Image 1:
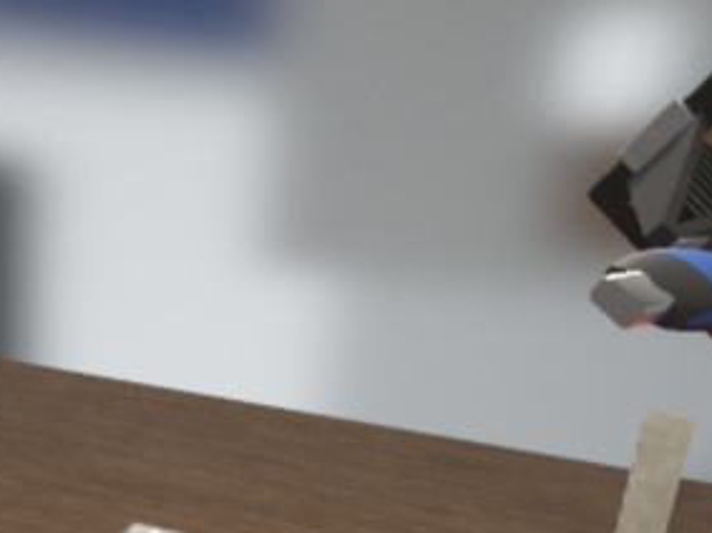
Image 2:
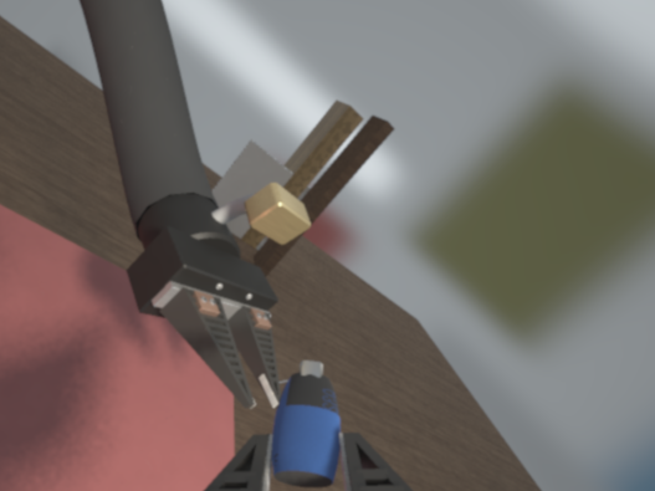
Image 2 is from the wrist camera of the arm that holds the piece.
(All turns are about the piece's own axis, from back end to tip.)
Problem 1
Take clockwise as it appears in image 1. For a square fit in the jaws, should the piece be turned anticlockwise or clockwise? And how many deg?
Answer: Clockwise, 7 degrees
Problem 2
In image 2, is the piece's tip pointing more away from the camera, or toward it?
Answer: Away
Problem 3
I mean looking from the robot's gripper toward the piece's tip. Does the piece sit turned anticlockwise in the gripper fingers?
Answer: No
